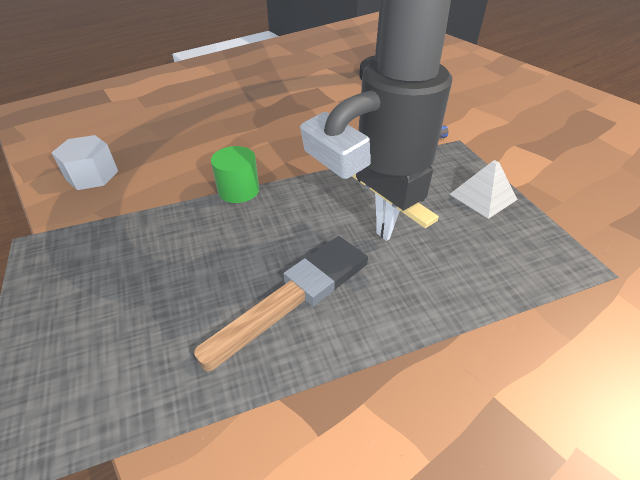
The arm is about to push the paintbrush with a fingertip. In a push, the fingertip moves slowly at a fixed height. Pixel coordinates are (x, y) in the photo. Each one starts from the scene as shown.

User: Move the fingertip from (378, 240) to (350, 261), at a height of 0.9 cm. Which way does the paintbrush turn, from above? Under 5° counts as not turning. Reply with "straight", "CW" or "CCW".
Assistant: straight

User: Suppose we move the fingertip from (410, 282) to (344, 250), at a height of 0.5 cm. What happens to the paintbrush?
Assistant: It slides, and turns counterclockwise by about 15° (seen from above).

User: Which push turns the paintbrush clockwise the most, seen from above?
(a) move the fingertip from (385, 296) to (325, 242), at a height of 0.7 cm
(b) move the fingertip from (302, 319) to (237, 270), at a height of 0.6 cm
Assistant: (b)

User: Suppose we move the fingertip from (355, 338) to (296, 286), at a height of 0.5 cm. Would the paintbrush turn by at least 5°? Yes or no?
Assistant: Yes

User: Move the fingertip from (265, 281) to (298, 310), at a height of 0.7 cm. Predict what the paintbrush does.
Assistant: It slides, and turns counterclockwise by about 25° (seen from above).

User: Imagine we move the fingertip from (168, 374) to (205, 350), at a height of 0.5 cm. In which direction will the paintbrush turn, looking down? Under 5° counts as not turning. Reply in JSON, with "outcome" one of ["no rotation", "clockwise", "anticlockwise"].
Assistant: {"outcome": "no rotation"}

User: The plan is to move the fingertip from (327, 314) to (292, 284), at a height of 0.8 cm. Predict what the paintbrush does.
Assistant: It slides, and turns counterclockwise by about 10° (seen from above).

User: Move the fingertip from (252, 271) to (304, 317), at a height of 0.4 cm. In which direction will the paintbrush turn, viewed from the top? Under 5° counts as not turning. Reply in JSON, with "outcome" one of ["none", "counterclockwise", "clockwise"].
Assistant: {"outcome": "counterclockwise"}

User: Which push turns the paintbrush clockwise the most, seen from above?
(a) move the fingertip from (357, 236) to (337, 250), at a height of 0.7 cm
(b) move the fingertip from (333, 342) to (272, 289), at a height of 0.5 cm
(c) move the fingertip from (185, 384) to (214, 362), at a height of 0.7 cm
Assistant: (b)
